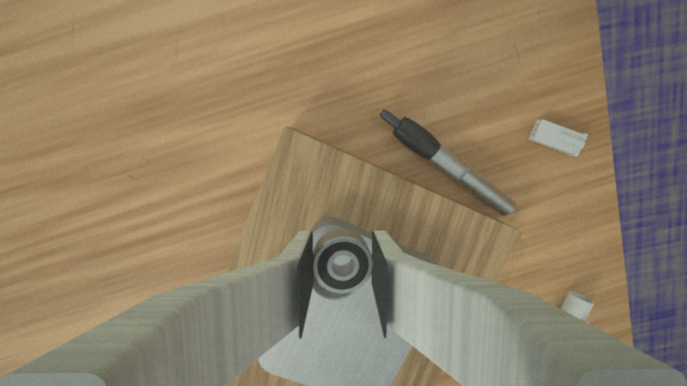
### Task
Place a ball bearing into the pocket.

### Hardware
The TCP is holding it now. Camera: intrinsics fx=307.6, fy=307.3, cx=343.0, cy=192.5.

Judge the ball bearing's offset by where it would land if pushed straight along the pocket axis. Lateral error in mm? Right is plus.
2.9 mm
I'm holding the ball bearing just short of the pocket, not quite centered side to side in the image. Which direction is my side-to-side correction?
Leftward.
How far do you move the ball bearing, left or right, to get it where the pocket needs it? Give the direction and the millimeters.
2.9 mm left
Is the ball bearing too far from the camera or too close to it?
Too close to the camera, by 16.2 mm.
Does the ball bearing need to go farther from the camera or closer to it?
Farther from the camera, by 16.2 mm.
